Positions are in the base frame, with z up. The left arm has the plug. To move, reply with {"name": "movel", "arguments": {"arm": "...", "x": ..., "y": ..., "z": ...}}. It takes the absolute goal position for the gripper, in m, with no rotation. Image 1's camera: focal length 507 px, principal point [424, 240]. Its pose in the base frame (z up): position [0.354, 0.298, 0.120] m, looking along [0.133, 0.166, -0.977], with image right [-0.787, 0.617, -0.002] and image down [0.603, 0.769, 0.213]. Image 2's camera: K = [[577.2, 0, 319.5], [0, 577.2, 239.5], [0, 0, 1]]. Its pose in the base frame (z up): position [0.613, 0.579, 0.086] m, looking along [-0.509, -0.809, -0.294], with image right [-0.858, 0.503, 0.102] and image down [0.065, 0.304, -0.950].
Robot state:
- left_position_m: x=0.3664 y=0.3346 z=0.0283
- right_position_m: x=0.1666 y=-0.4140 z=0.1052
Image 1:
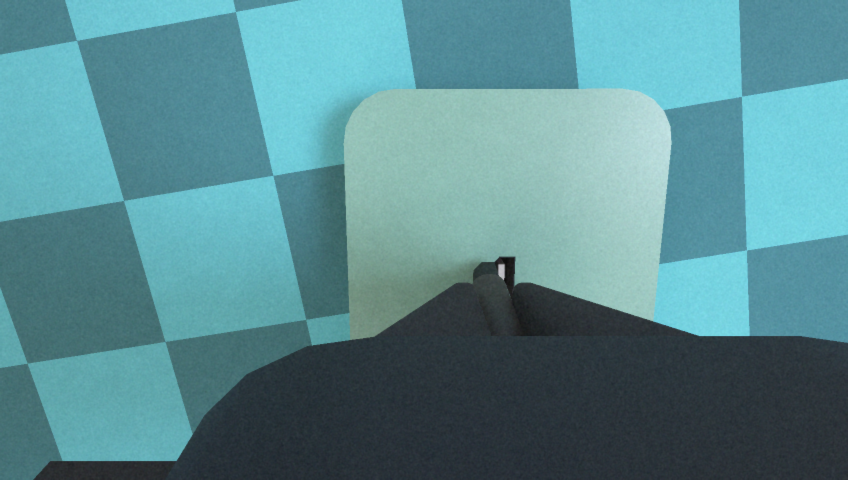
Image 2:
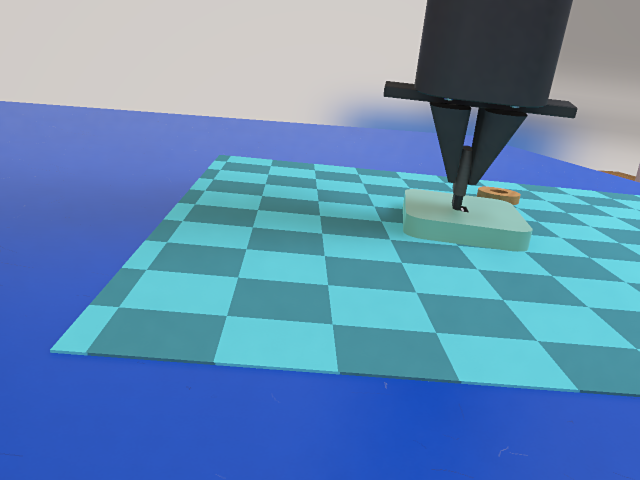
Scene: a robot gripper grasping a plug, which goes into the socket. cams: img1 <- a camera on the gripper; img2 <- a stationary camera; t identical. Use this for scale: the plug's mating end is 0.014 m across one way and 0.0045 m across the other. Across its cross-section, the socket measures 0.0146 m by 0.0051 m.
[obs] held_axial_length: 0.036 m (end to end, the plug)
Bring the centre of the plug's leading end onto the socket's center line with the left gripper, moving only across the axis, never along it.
{"name": "movel", "arguments": {"arm": "left", "x": 0.3630, "y": 0.3374, "z": 0.0283}}
